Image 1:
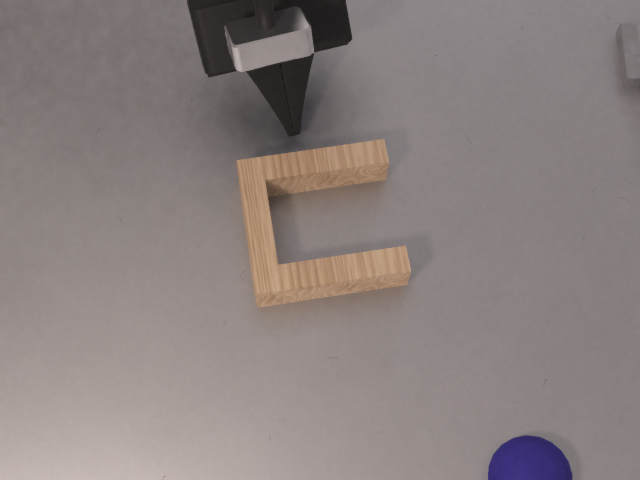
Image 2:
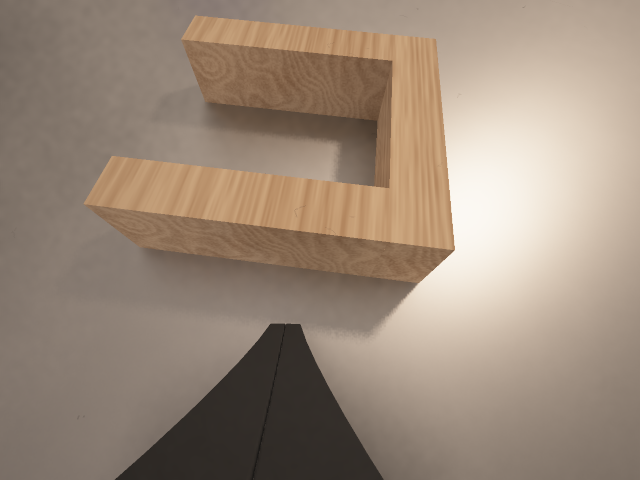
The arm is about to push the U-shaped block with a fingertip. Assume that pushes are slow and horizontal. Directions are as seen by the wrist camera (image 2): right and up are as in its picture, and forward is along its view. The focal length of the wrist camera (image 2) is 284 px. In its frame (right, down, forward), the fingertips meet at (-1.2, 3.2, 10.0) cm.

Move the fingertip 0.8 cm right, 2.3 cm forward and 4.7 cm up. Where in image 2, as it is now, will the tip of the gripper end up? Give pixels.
(311, 205)

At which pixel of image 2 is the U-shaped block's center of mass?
(321, 139)

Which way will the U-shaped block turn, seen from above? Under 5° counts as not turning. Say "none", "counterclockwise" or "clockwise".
none

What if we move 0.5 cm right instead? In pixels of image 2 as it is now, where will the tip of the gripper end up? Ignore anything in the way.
(298, 331)
